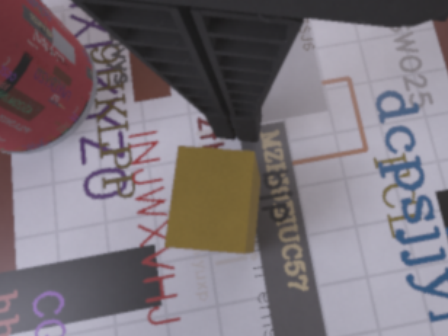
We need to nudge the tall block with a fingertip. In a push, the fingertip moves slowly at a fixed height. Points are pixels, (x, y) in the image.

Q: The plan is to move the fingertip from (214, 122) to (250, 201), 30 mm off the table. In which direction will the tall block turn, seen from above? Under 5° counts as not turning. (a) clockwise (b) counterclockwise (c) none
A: a
